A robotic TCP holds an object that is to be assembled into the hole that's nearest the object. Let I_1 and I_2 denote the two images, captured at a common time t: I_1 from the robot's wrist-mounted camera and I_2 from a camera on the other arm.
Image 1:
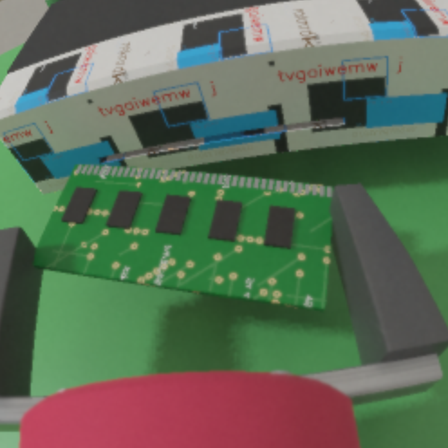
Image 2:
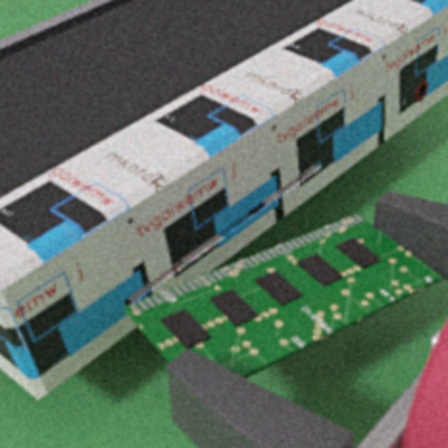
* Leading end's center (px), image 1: (196, 173)
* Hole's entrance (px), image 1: (215, 138)
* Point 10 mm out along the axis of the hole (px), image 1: (215, 161)
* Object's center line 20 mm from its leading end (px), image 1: (179, 230)
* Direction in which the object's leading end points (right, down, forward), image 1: [0.22, -0.86, 0.47]
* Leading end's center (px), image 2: (251, 257)
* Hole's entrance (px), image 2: (232, 227)
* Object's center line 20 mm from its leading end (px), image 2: (295, 296)
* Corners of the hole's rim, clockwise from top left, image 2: (127, 298), (317, 162), (318, 168), (129, 305)
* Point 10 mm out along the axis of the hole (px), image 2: (257, 241)
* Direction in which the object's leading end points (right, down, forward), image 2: [-0.66, -0.51, 0.55]
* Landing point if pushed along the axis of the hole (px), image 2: (218, 238)
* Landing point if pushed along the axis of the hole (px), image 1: (198, 142)
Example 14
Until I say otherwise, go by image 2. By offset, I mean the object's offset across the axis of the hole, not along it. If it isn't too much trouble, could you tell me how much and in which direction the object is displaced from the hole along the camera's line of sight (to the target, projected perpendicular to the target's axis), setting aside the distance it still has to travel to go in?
3.0 mm toward the camera
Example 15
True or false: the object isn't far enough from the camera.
True
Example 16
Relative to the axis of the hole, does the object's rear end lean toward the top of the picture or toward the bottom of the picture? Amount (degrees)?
Down, 9°
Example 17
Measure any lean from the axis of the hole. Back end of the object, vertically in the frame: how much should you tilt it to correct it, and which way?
9°, up
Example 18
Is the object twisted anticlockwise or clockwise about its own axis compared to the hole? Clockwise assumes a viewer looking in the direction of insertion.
Clockwise
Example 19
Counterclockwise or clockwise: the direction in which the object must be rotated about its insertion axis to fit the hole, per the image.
counterclockwise
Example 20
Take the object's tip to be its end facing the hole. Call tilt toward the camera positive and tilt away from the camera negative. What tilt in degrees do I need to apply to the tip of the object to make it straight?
+6°
